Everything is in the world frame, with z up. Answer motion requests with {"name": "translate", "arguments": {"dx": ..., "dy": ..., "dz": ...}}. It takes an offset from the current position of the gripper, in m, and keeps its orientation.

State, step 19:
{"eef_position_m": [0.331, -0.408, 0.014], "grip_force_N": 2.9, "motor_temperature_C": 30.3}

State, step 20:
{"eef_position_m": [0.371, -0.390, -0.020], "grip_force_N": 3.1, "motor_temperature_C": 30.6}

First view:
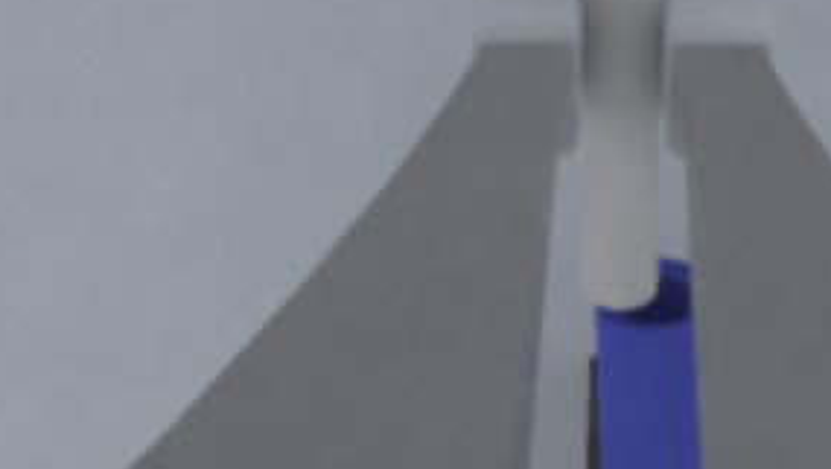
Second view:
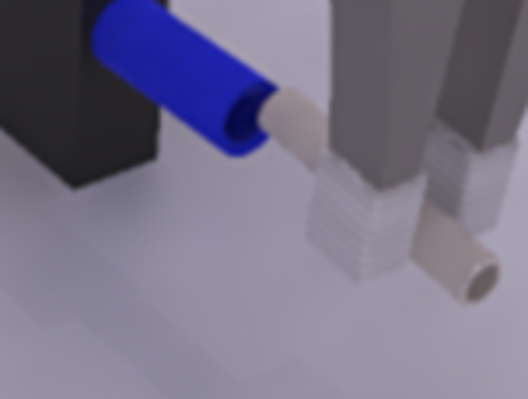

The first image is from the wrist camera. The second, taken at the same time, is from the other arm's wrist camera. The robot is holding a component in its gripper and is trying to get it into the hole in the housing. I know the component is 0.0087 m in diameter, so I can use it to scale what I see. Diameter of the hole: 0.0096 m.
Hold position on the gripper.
{"name": "translate", "arguments": {"dx": 0.000, "dy": 0.000, "dz": 0.000}}

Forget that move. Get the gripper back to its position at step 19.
{"name": "translate", "arguments": {"dx": -0.040, "dy": -0.018, "dz": 0.034}}
